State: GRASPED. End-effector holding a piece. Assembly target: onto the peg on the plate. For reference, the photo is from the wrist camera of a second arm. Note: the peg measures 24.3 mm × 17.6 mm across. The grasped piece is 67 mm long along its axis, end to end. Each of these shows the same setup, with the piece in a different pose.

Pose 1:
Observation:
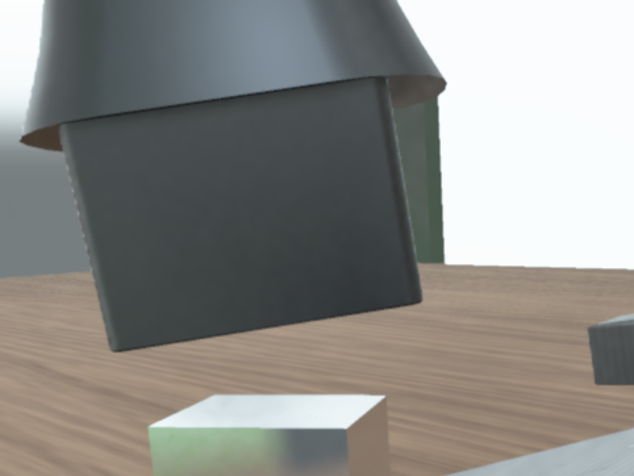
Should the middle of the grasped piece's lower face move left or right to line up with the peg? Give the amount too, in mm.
left, 2.0 mm
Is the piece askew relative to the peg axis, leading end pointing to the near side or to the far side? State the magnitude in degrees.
near side, 2°
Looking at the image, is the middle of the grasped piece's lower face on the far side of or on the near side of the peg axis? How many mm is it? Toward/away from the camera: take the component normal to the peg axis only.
far side, 0.9 mm

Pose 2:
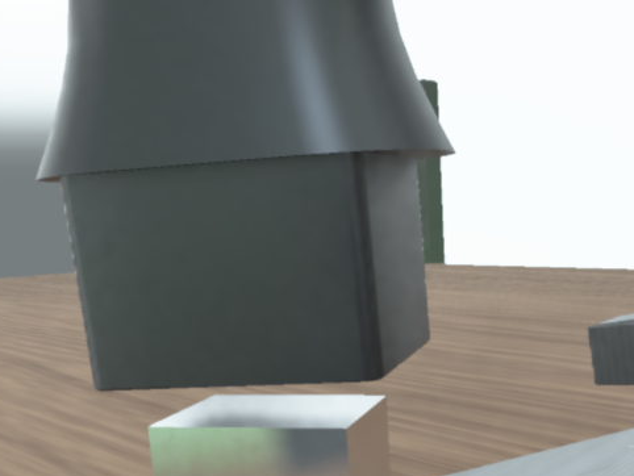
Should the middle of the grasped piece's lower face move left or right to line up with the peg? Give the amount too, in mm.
left, 0.8 mm
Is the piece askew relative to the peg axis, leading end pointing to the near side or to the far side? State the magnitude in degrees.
0°
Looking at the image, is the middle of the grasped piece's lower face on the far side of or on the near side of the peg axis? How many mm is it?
far side, 1.9 mm

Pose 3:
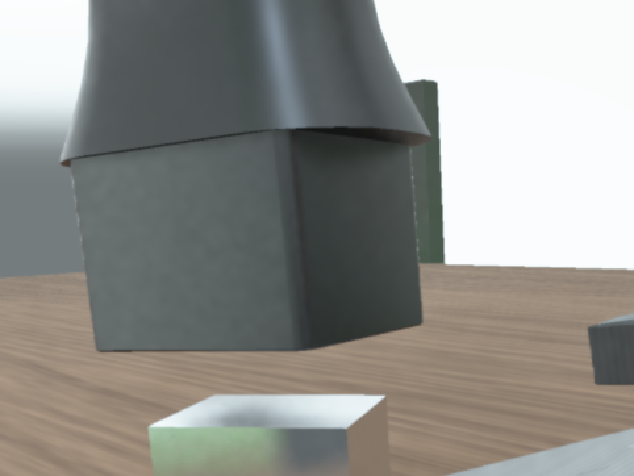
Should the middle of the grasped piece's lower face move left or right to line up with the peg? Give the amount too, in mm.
right, 0.3 mm
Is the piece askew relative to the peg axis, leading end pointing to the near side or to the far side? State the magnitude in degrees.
near side, 2°
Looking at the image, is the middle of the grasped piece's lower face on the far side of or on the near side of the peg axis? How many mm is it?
far side, 9.8 mm

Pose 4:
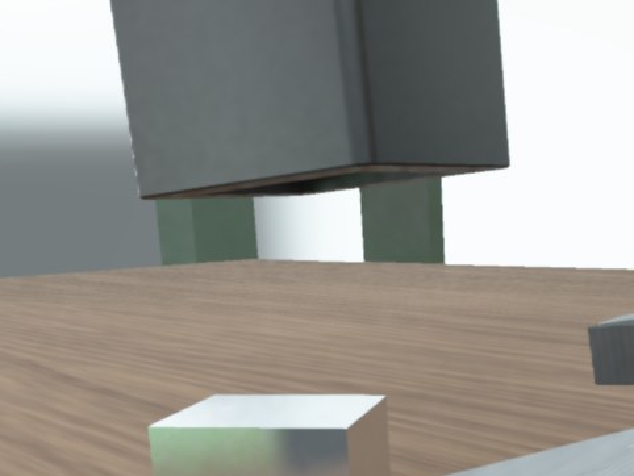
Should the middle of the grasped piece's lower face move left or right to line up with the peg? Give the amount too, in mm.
left, 8.4 mm
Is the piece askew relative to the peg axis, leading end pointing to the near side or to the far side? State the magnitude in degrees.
near side, 2°
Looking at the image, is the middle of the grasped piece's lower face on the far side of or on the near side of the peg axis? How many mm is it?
near side, 3.9 mm

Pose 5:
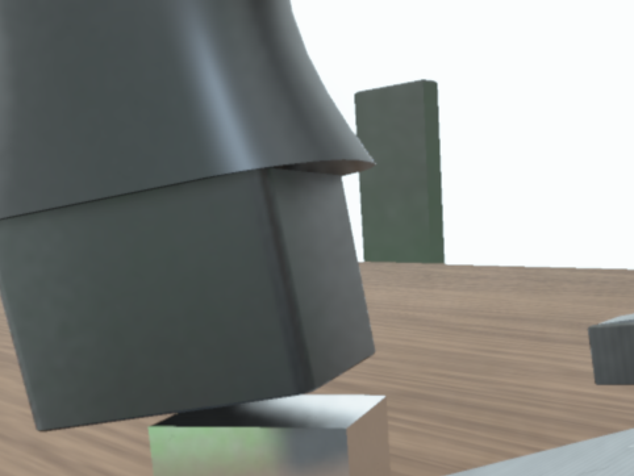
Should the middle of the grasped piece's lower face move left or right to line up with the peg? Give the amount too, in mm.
right, 6.3 mm
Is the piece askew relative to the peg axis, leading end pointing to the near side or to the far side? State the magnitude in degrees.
near side, 3°
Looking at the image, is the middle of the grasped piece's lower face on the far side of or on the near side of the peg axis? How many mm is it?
far side, 3.5 mm

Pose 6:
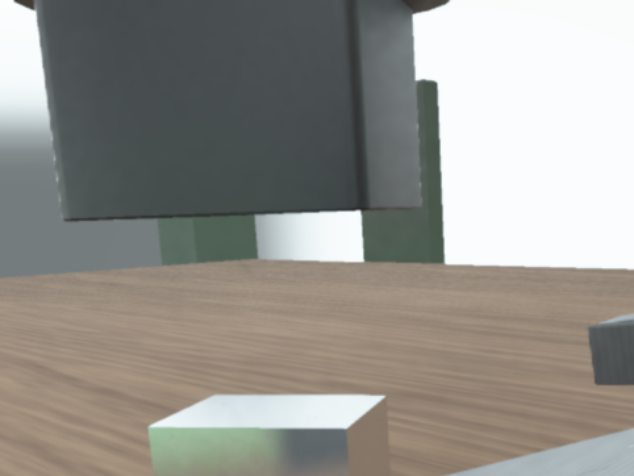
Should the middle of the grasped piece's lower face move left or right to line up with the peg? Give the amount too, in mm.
0.0 mm
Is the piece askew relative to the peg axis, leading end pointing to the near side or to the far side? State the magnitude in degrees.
0°
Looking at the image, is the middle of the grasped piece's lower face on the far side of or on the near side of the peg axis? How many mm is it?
0.0 mm

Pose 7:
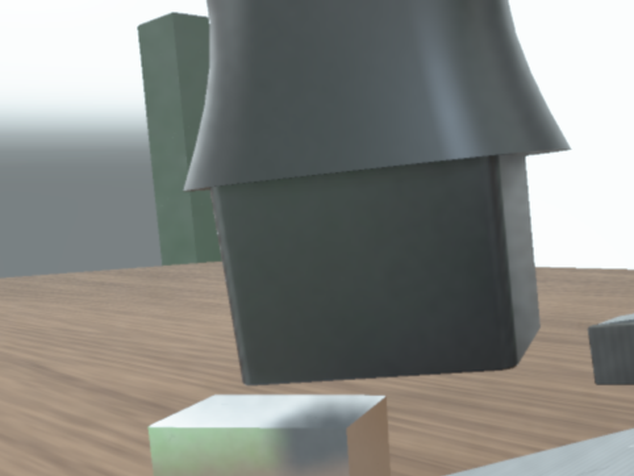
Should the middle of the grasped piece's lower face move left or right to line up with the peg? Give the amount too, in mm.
left, 16.8 mm
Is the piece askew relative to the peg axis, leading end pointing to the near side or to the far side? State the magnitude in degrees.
far side, 1°
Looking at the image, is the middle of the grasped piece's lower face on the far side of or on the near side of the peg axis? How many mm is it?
far side, 6.5 mm

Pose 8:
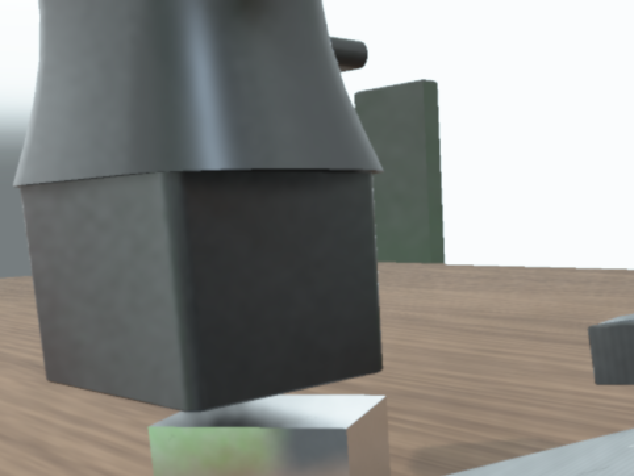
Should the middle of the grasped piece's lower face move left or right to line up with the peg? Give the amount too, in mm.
right, 6.9 mm
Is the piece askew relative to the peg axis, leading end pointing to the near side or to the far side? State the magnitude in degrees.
0°
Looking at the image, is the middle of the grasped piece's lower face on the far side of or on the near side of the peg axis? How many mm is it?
far side, 3.4 mm
